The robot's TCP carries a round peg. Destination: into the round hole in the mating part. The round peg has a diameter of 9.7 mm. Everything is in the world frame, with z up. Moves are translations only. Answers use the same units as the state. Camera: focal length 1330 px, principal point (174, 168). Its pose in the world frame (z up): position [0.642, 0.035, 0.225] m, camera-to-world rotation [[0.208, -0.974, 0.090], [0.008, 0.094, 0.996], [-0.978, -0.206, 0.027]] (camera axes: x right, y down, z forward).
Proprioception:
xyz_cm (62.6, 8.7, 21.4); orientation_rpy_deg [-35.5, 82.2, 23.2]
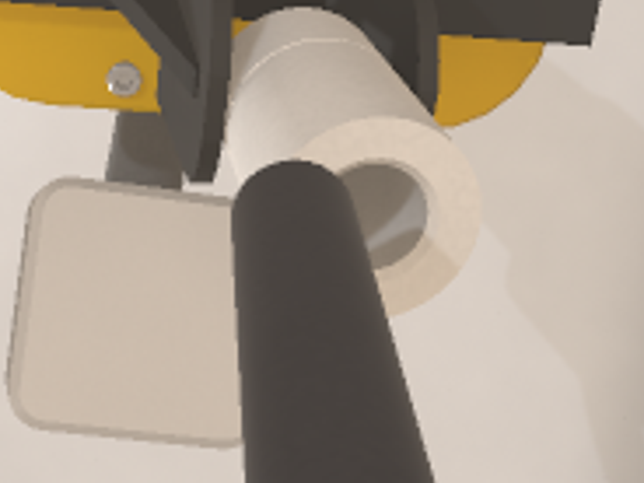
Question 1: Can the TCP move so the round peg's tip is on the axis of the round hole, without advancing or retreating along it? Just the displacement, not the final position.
(-0.2, 0.3, -0.9)
